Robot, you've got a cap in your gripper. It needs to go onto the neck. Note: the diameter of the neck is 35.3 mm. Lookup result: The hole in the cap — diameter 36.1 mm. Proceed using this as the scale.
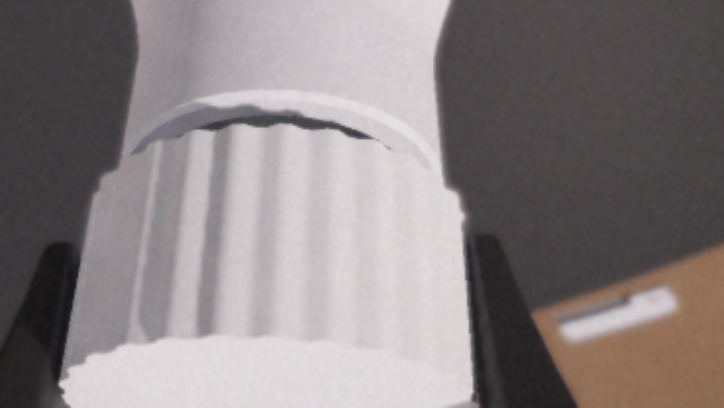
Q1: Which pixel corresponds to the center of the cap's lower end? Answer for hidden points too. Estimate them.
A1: x=277, y=231

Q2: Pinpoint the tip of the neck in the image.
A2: x=280, y=193

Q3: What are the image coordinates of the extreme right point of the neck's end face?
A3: x=434, y=197

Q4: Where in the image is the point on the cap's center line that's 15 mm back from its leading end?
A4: x=270, y=357

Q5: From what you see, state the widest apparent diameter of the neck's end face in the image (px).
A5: 310 px

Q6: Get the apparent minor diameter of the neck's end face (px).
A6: 164 px

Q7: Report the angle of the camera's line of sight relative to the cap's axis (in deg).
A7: 60°

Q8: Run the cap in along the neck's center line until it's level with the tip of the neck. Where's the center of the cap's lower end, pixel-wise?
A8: x=278, y=199

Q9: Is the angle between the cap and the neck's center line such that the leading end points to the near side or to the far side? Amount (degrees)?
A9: 0°

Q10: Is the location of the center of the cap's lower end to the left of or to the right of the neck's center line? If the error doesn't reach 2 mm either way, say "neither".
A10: neither

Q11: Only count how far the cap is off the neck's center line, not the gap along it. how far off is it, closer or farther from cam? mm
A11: farther, 1 mm

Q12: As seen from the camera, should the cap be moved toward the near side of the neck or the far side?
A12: near

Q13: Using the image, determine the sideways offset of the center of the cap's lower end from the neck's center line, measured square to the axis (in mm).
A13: 1 mm
